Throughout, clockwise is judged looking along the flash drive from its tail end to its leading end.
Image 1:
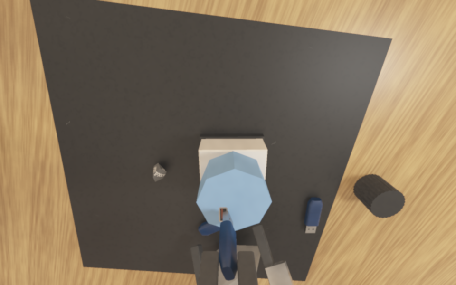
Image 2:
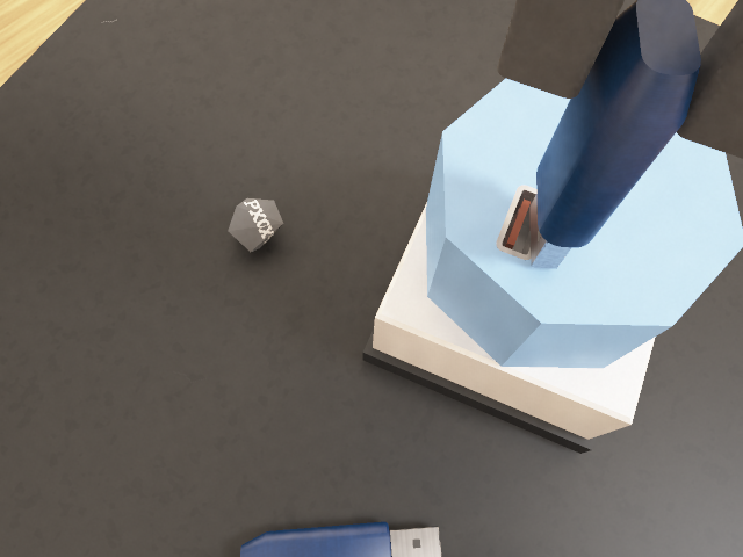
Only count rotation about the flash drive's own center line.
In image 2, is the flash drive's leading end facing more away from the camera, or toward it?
away
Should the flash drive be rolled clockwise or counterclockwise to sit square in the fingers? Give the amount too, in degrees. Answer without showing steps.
19 degrees clockwise
